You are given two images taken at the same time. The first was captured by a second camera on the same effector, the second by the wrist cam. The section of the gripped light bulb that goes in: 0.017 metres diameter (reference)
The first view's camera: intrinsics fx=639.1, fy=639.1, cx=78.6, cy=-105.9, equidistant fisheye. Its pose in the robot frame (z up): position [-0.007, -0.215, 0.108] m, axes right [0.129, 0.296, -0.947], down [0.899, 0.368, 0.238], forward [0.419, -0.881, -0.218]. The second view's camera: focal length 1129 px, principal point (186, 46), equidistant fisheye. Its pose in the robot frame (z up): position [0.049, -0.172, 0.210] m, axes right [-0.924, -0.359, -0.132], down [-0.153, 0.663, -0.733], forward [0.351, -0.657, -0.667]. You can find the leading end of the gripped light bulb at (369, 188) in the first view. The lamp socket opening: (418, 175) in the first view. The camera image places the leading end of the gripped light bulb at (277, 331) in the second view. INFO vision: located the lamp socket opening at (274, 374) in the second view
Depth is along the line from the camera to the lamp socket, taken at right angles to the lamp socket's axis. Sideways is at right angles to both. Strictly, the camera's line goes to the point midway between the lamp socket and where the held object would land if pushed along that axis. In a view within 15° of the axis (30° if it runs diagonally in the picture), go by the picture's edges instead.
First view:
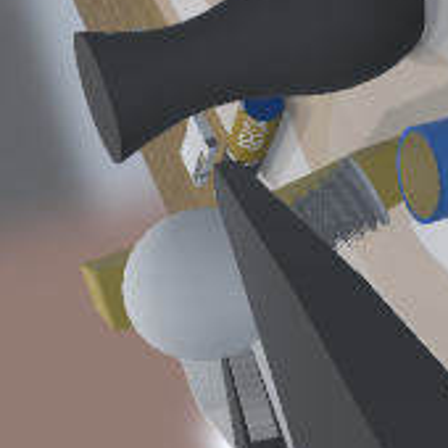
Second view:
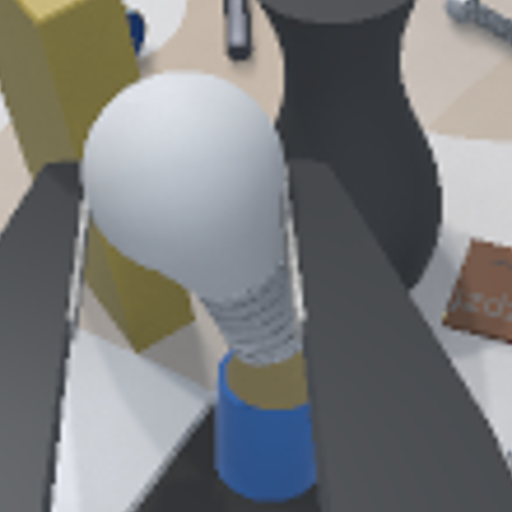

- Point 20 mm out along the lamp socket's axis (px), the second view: (280, 288)
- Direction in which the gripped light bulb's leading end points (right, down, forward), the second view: [0.44, 0.80, 0.41]
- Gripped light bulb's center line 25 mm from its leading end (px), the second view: (214, 226)
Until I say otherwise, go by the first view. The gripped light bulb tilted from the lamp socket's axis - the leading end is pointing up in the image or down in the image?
Up
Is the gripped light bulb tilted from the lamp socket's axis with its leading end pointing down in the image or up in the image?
Up
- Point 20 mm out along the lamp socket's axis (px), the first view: (324, 197)
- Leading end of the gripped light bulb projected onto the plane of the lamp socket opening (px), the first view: (419, 176)
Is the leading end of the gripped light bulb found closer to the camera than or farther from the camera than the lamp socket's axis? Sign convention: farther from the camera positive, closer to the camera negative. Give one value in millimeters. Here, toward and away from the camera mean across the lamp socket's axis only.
-0.2
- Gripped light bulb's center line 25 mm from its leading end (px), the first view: (256, 257)
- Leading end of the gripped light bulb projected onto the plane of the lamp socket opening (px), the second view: (274, 375)
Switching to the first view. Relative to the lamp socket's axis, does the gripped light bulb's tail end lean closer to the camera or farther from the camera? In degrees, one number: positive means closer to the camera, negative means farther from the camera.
-15
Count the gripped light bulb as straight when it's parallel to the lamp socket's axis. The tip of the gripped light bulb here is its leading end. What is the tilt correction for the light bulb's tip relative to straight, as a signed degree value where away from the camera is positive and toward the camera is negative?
+15°
